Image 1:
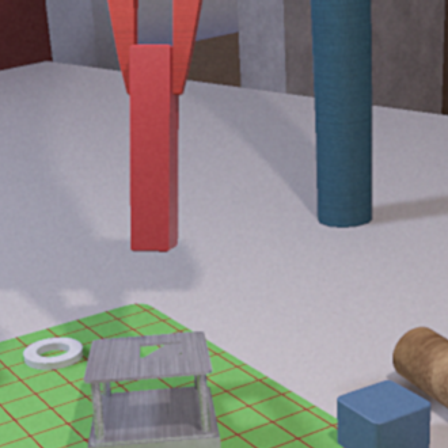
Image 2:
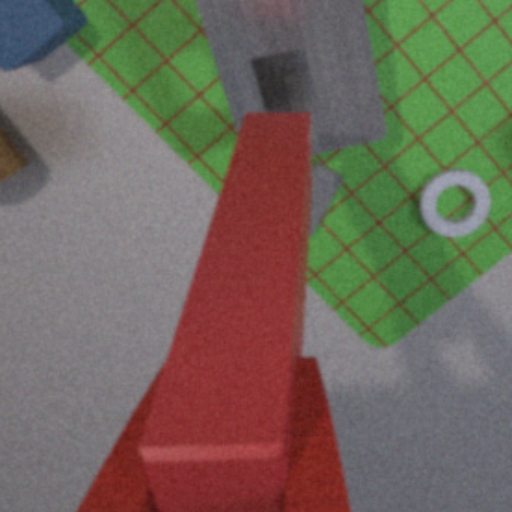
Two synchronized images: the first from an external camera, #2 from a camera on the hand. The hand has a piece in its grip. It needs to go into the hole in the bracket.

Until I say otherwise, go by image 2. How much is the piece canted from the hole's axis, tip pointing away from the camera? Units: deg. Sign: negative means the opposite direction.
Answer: -3
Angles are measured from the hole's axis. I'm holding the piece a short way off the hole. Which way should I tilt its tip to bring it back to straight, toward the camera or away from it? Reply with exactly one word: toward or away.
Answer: away
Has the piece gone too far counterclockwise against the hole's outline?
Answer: No
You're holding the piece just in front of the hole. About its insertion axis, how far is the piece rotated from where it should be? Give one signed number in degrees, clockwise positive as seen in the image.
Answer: +11°
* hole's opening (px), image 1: (160, 349)
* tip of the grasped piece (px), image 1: (154, 249)
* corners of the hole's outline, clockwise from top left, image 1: (140, 344), (180, 340), (182, 354), (139, 357)
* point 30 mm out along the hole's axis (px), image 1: (156, 295)
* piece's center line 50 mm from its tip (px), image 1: (154, 153)
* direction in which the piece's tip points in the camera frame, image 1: [0.00, 0.98, 0.20]
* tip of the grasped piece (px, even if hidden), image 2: (280, 148)
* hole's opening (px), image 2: (285, 86)
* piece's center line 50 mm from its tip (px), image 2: (262, 257)
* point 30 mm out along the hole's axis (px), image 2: (285, 116)
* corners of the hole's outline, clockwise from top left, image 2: (249, 59), (303, 47), (319, 112), (268, 123)
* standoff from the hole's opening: 55.0 mm
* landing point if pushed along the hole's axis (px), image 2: (282, 86)
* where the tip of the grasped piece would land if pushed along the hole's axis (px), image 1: (163, 349)
